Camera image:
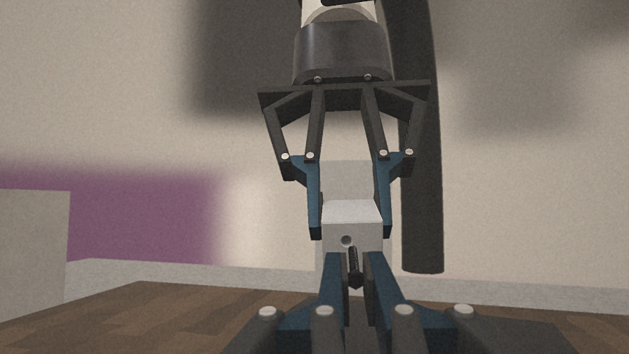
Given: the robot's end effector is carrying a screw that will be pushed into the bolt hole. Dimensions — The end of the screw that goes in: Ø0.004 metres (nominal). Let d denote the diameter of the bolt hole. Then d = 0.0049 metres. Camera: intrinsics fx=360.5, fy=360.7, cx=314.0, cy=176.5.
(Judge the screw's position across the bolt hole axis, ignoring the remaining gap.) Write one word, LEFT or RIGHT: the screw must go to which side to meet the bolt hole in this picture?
LEFT
